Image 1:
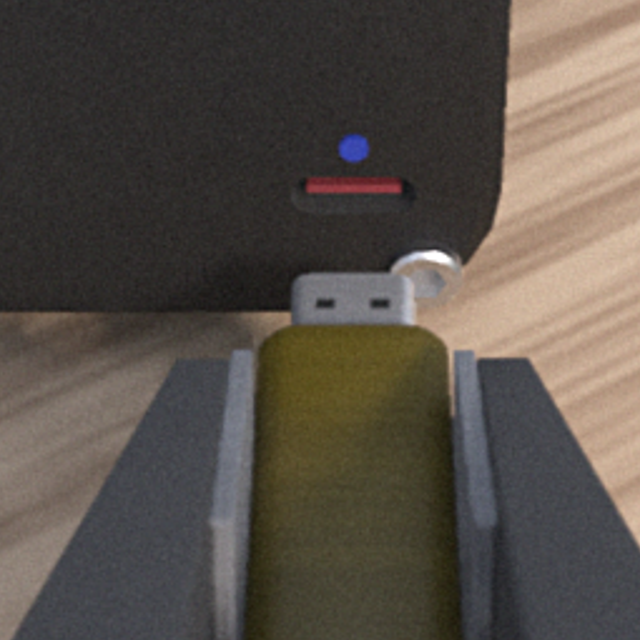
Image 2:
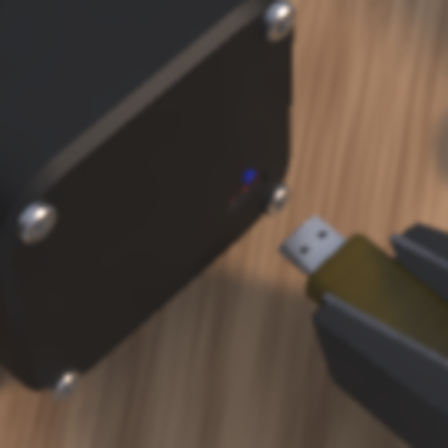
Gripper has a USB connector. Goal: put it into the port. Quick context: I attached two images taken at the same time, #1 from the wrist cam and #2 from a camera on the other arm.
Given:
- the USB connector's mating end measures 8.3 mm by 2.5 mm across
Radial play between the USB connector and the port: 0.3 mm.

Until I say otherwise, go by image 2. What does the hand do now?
It's lined up and straight, so push it straight in.
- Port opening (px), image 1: [353, 195]
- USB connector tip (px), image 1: [353, 286]
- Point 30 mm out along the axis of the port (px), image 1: [354, 496]
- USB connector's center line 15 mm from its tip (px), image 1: [353, 439]
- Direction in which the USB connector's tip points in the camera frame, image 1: [0.00, -0.59, 0.81]
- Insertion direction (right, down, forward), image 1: [0.00, -0.59, 0.81]
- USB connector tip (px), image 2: [296, 233]
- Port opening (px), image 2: [248, 192]
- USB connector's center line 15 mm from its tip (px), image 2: [373, 295]
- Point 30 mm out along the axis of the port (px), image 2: [400, 316]
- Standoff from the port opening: 9.8 mm
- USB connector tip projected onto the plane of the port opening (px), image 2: [247, 193]
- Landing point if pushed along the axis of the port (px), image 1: [353, 198]

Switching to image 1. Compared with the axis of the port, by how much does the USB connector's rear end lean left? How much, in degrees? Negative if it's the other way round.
0

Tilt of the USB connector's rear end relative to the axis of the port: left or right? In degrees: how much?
0 degrees
